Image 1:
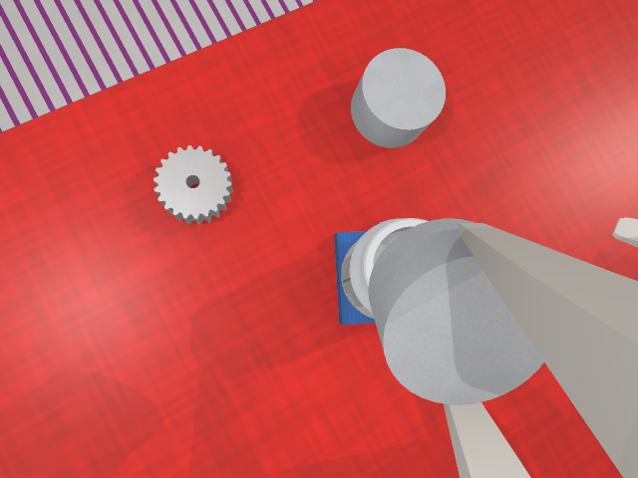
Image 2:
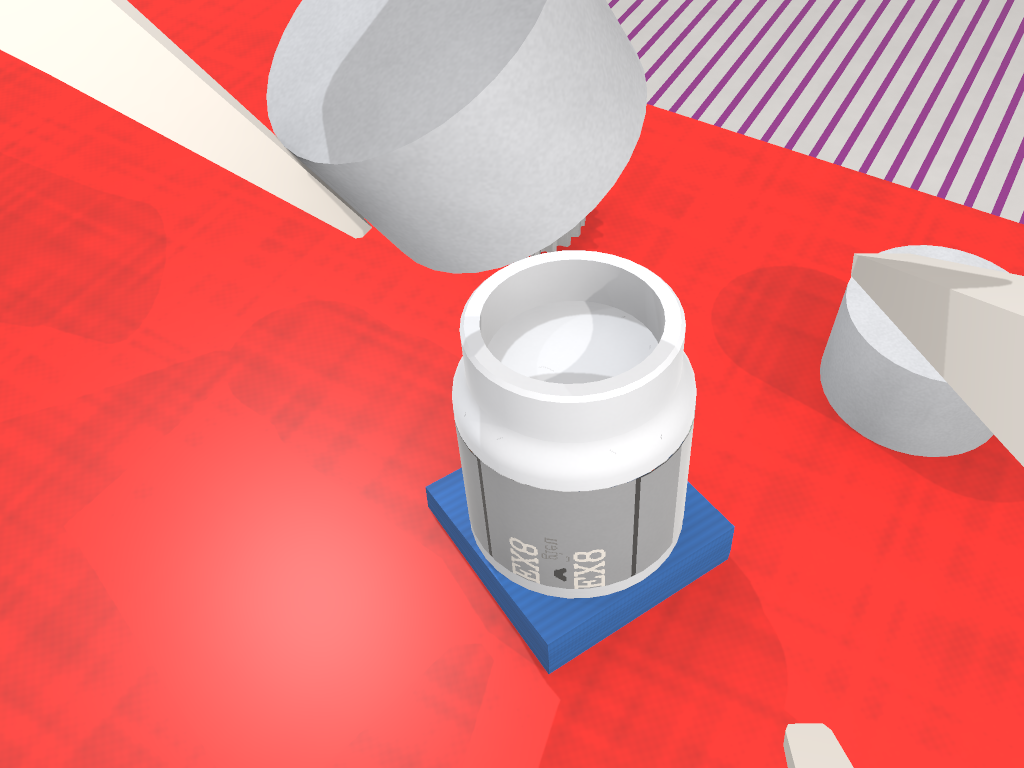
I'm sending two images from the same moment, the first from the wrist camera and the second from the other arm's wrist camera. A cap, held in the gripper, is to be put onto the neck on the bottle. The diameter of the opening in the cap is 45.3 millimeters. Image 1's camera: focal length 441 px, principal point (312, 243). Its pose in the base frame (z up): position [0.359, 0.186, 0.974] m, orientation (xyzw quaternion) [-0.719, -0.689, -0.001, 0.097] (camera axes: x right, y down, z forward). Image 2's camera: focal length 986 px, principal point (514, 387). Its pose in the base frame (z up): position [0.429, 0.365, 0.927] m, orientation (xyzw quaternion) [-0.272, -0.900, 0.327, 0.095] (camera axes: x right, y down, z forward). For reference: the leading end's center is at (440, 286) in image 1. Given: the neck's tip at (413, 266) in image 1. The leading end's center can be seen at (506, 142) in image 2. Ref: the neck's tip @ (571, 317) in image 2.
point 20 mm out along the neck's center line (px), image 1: (427, 262)
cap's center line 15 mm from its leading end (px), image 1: (454, 308)
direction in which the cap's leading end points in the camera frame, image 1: [-0.03, -0.38, 0.92]
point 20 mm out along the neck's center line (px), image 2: (570, 236)
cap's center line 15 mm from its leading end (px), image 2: (458, 83)
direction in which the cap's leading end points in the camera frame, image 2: [0.49, 0.41, 0.77]
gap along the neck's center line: 42.1 mm
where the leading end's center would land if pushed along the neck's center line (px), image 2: (520, 329)
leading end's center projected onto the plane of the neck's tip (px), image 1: (408, 290)

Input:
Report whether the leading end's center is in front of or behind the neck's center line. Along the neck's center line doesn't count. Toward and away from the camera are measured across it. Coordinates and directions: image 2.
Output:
in front

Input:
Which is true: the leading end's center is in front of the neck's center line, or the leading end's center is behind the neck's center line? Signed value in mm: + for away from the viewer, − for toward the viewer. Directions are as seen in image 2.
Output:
-2.8

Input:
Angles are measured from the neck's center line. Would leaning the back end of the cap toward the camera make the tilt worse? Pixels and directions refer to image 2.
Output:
Yes

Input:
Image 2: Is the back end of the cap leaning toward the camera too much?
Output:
Yes

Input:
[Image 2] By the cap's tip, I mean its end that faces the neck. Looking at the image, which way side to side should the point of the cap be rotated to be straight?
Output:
Left

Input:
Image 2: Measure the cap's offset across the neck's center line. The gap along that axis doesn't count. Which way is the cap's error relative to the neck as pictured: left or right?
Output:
Left

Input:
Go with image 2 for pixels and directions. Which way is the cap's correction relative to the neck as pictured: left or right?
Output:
Right

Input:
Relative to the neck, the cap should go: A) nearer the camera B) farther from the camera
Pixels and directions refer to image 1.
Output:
B

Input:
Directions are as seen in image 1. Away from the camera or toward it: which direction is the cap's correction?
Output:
Away from the camera.
